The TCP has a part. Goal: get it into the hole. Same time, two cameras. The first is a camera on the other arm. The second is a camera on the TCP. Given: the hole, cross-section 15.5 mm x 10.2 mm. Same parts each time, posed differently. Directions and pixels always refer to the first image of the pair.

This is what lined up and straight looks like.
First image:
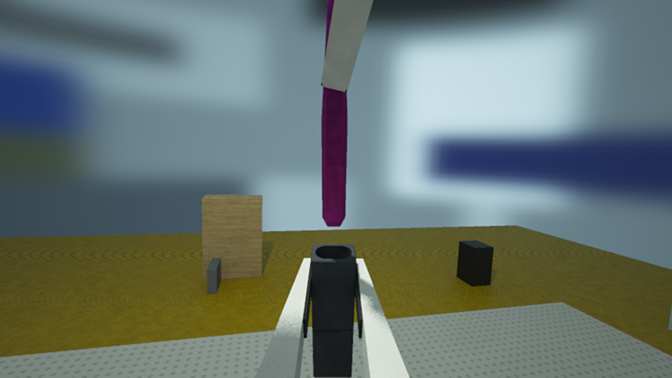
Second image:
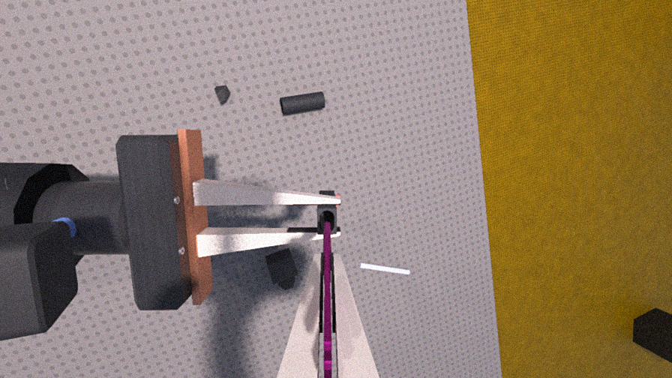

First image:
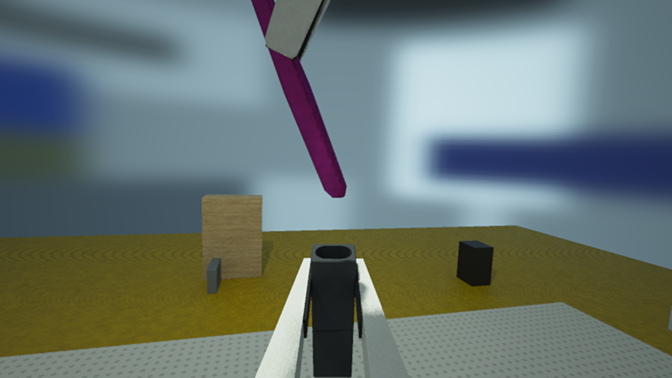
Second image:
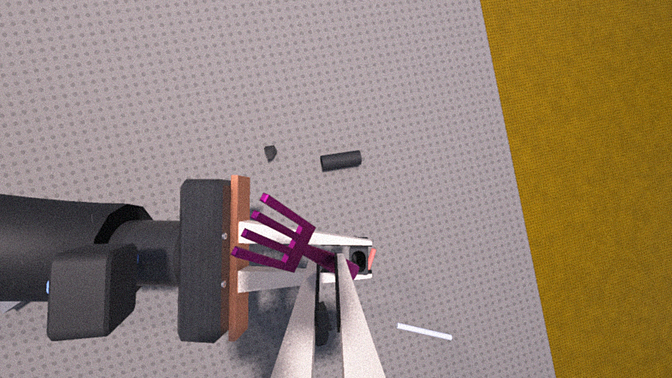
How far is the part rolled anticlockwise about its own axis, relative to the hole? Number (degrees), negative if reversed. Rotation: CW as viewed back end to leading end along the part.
-21.9
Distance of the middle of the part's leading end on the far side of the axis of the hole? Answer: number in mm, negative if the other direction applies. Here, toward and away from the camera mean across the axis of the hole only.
-1.2
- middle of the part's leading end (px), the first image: (338, 195)
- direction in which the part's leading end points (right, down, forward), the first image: [0.31, 0.79, 0.52]
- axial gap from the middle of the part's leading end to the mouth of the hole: 26.2 mm

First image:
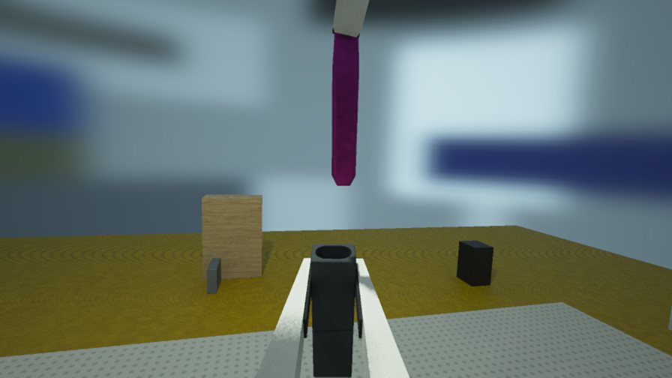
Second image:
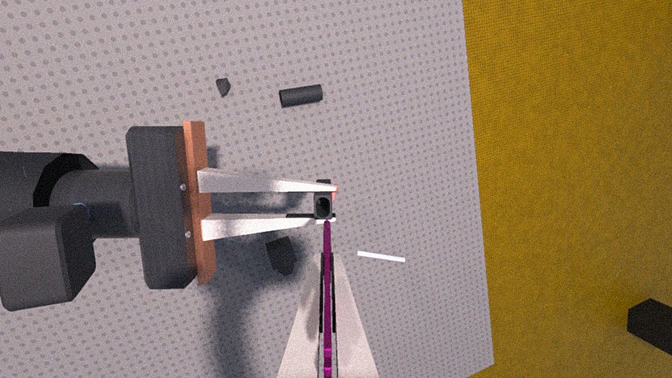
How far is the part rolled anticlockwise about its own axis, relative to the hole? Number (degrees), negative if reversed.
0.0
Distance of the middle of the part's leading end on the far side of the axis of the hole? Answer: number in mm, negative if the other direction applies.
+2.9
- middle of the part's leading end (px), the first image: (343, 184)
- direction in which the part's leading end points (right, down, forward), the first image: [-0.01, 0.93, 0.36]
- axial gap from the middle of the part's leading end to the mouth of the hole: 29.3 mm
